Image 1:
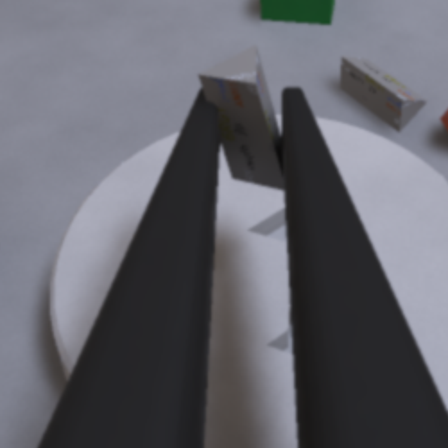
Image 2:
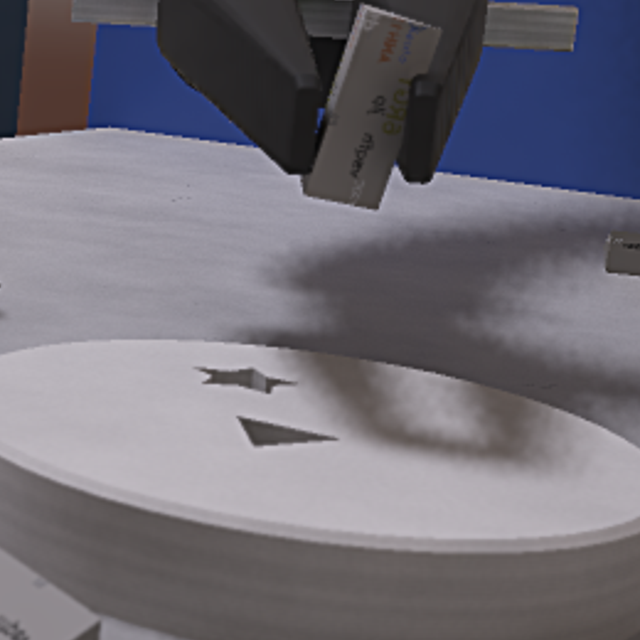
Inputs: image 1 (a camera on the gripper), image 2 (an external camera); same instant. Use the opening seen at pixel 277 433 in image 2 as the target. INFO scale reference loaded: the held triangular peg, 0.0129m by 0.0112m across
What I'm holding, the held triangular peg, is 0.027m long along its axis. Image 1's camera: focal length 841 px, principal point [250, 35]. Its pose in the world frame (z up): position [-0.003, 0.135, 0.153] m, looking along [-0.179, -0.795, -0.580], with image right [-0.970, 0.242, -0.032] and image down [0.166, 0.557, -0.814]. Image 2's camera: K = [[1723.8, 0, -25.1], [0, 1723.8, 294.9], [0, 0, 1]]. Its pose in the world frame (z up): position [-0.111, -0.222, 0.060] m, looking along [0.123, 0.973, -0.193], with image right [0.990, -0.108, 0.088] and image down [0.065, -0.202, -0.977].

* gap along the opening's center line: 32.1 mm
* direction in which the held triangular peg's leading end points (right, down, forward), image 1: [0.23, 0.82, 0.52]
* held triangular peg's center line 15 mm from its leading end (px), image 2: [362, 95]

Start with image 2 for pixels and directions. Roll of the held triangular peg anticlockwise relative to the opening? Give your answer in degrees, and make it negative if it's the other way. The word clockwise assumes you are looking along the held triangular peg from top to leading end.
-7

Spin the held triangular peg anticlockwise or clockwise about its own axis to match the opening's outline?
anticlockwise
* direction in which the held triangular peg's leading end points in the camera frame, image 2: [-0.27, 0.92, 0.27]
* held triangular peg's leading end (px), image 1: [267, 172]

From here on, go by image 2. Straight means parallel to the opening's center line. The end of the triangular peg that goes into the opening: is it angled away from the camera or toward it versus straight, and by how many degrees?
Away from the camera, 2°

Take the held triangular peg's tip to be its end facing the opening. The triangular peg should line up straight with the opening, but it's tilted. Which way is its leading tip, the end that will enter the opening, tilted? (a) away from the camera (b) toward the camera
a
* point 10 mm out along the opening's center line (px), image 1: [284, 196]
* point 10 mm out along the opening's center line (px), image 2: [286, 363]

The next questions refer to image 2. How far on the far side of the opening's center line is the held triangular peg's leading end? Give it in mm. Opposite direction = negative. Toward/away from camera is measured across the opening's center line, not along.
14.7
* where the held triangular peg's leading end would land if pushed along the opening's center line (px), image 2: [299, 411]
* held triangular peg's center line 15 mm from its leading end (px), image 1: [250, 115]

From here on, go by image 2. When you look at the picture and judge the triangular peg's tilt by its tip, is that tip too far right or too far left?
The tip is too far left.
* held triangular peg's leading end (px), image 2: [327, 195]
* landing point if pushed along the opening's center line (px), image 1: [270, 275]
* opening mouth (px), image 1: [284, 225]
